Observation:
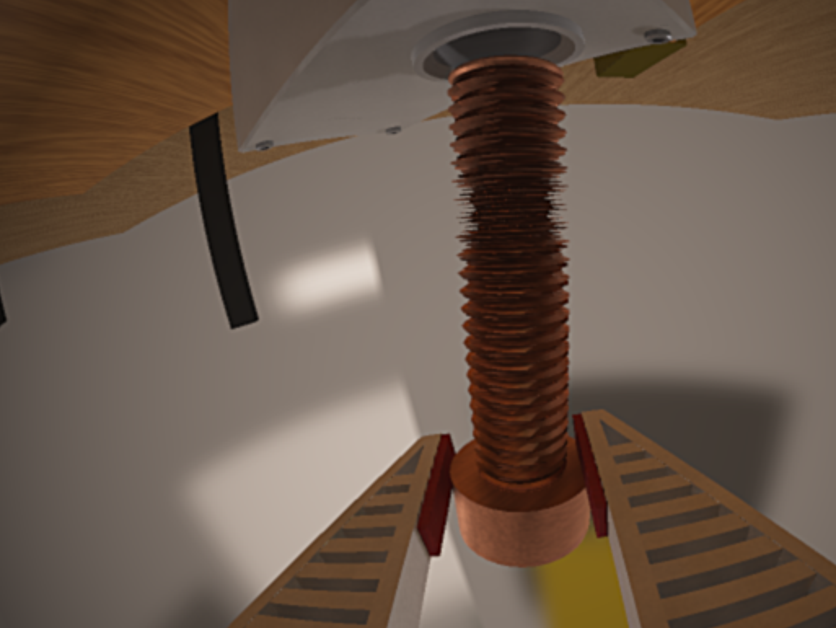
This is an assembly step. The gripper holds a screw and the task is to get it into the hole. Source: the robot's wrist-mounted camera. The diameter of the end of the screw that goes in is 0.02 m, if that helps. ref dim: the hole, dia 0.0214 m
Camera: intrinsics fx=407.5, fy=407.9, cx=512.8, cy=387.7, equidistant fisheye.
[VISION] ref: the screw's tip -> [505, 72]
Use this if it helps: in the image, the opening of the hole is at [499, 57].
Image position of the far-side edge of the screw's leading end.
[507, 87]
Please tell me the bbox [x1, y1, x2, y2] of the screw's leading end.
[451, 54, 559, 87]
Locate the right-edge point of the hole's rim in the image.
[563, 50]
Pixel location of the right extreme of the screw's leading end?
[559, 71]
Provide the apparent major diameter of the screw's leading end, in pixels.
108
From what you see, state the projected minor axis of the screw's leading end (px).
32
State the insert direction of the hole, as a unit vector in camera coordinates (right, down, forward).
[-0.14, -0.89, -0.43]
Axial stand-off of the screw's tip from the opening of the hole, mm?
3 mm
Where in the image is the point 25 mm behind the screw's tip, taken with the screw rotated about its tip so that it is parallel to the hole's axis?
[525, 209]
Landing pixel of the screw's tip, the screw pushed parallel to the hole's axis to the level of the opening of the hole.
[503, 59]
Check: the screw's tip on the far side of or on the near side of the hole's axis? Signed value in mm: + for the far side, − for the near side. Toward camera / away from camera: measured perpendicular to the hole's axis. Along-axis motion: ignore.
1
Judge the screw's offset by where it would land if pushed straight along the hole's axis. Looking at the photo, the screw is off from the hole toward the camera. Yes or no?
No
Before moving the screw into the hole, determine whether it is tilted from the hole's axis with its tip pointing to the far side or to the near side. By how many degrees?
1 deg to the far side
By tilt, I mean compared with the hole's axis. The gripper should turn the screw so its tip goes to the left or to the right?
So the tip goes to the left.
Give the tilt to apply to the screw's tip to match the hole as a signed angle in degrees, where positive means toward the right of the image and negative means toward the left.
-6°
